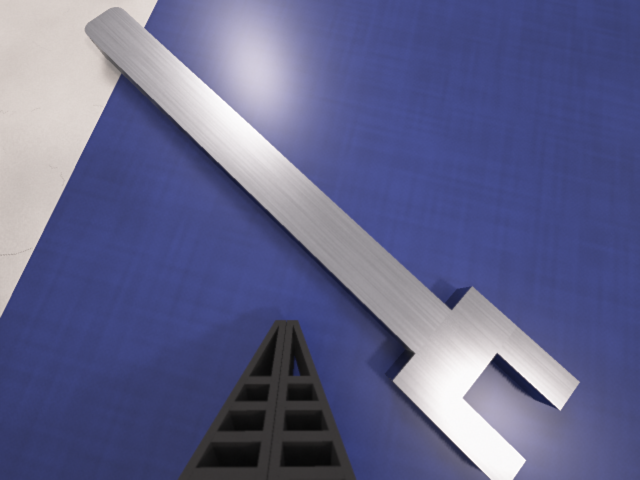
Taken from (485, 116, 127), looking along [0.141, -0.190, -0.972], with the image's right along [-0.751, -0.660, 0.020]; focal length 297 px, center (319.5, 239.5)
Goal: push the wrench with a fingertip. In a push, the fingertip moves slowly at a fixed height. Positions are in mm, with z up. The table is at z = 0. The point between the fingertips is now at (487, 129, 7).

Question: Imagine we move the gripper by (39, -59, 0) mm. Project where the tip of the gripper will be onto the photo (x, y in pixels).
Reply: (314, 169)

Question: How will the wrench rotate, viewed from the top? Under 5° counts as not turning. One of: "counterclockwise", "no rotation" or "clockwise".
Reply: no rotation
